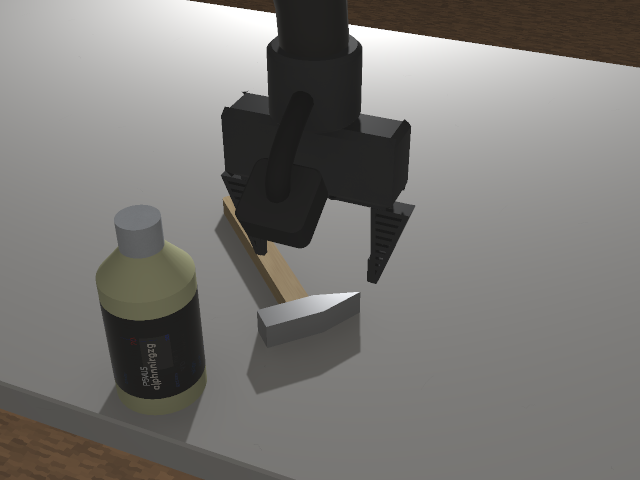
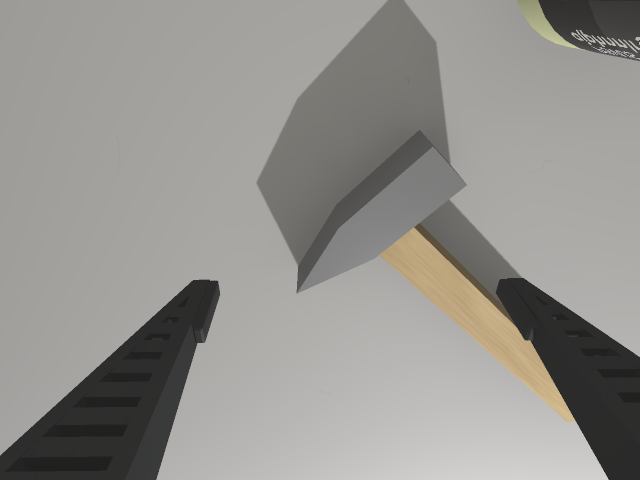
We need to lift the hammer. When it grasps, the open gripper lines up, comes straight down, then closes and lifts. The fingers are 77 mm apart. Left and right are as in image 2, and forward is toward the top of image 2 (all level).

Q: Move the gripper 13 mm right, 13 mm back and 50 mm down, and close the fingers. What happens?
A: It's held firmly, and lifts cleanly.

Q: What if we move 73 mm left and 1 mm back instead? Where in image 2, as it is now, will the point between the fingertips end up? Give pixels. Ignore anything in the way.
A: (95, 291)

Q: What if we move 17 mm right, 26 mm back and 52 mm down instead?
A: (383, 259)

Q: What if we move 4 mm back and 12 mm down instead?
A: (354, 271)

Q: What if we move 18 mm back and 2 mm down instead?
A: (355, 327)

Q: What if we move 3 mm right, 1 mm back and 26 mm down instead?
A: (360, 240)

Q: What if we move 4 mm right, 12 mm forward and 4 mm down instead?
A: (374, 241)

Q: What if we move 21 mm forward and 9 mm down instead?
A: (359, 202)
